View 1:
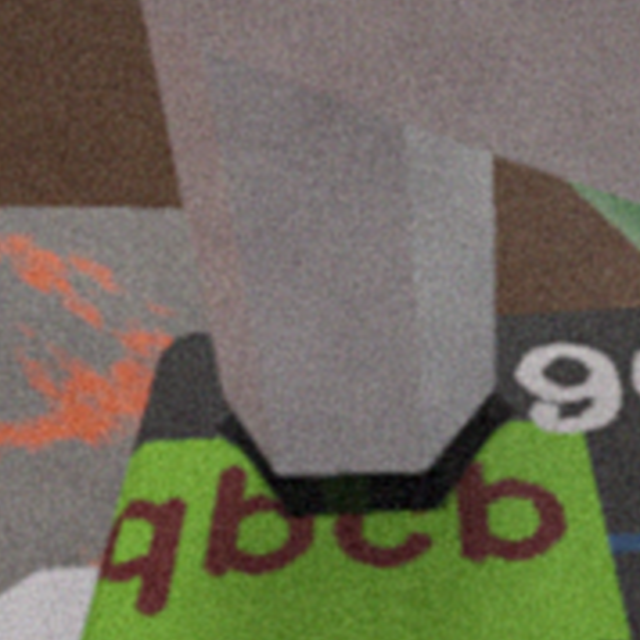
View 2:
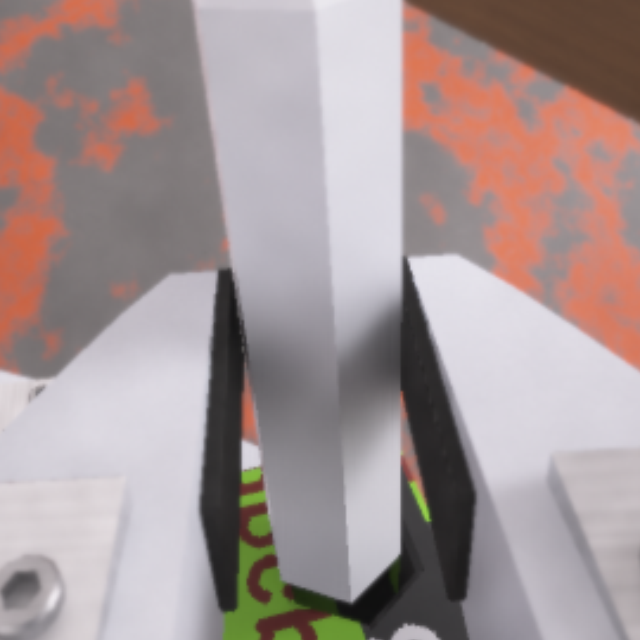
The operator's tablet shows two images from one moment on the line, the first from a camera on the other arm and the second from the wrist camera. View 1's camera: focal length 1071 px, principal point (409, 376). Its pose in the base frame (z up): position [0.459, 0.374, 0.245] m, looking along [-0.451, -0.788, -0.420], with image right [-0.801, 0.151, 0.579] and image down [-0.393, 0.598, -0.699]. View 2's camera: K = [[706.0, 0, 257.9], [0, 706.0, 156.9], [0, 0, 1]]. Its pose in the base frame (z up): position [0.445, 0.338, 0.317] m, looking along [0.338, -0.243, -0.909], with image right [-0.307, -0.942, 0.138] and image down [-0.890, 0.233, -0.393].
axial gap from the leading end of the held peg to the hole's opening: 3 mm
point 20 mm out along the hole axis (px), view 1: (337, 166)
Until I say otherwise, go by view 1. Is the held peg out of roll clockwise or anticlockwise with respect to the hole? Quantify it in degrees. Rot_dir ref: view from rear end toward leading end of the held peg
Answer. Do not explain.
2 degrees clockwise
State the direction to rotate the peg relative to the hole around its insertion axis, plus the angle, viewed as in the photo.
counterclockwise, 2°
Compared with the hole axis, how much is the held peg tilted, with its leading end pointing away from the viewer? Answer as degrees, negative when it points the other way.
1
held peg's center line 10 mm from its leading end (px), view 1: (346, 282)
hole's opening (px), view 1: (364, 420)
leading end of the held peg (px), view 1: (359, 404)
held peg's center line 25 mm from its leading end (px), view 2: (323, 413)
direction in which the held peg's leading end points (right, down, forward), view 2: [0.10, 0.86, 0.50]
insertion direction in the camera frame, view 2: [0.09, 0.87, 0.49]
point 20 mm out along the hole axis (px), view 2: (340, 453)
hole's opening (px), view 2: (344, 548)
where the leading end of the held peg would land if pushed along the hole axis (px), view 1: (363, 435)
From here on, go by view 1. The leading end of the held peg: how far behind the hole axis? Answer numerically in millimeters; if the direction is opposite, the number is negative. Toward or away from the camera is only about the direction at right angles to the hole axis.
-2
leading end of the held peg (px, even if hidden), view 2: (332, 538)
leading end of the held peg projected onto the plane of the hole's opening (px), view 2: (333, 551)
